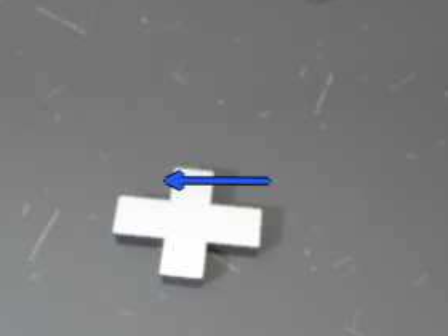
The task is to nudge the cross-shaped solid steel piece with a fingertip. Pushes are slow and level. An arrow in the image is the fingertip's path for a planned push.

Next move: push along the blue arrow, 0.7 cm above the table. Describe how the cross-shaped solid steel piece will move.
It slides, and turns counterclockwise by about 40° (seen from above).
